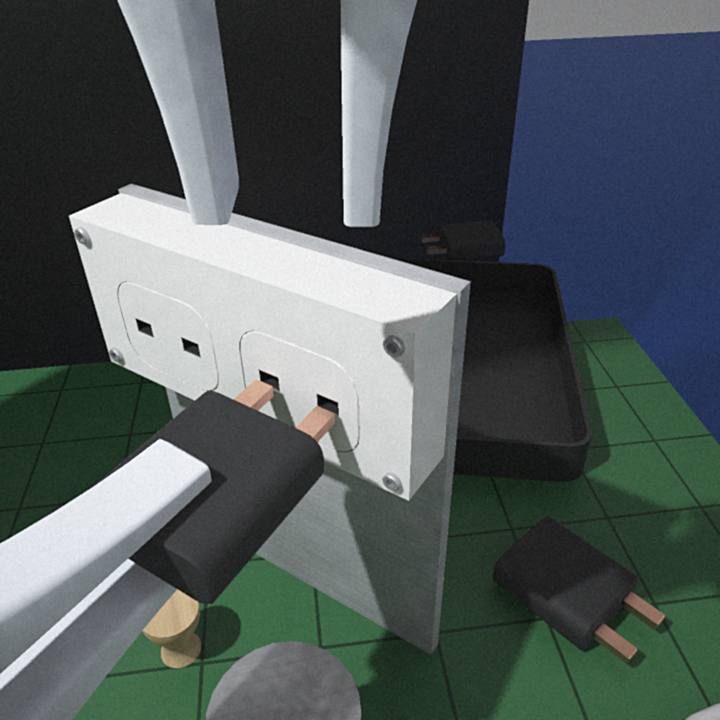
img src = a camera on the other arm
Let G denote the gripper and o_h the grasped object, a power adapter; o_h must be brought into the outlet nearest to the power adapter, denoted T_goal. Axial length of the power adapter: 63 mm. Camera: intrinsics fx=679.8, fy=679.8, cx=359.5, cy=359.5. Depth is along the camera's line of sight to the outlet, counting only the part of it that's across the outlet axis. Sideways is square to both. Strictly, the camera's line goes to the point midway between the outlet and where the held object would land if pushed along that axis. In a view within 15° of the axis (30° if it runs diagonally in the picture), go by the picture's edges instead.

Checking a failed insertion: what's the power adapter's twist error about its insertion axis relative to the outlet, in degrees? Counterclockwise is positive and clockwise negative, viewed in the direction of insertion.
-4°
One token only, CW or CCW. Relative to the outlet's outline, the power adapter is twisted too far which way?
CW
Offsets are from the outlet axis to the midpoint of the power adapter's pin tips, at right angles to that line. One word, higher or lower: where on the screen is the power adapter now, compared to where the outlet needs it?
lower
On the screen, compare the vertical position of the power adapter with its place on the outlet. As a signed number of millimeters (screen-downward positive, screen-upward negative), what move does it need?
-1 mm
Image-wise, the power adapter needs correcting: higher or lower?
Higher
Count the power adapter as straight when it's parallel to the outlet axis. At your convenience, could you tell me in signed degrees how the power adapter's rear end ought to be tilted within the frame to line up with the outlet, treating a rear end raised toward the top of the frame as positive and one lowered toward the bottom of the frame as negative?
+3°
